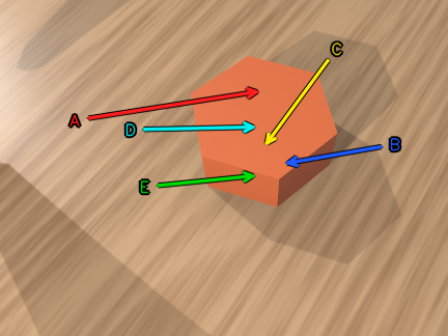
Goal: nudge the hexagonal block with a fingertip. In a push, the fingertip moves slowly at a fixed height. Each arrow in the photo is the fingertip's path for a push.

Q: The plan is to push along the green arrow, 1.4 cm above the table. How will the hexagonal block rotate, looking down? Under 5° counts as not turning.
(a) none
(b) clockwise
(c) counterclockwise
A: c
